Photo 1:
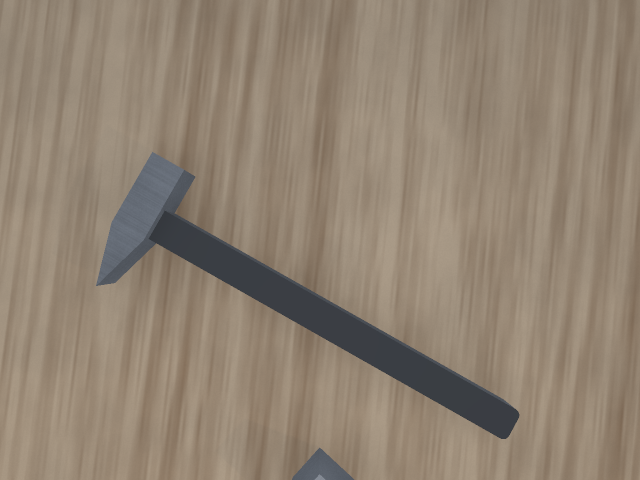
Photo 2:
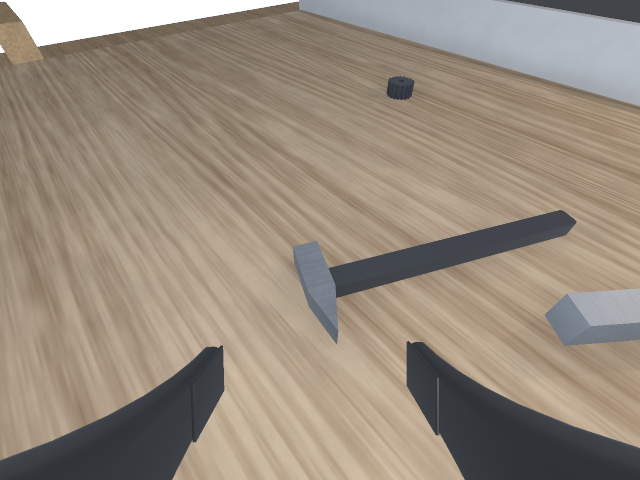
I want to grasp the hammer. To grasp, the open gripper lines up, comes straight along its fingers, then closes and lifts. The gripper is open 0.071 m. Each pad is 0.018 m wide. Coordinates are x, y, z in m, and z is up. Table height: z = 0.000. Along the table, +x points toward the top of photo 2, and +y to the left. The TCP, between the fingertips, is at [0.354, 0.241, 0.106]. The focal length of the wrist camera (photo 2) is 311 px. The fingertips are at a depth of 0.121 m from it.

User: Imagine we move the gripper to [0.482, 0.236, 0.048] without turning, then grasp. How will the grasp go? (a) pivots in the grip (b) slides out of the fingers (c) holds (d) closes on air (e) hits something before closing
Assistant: d
